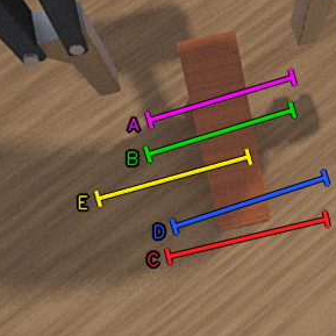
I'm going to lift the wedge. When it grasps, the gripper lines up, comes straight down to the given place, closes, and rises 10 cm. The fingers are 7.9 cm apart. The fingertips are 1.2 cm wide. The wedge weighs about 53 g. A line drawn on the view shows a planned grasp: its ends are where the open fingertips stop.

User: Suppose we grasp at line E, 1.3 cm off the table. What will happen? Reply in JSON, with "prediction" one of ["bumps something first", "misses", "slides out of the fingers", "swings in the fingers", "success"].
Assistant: {"prediction": "bumps something first"}
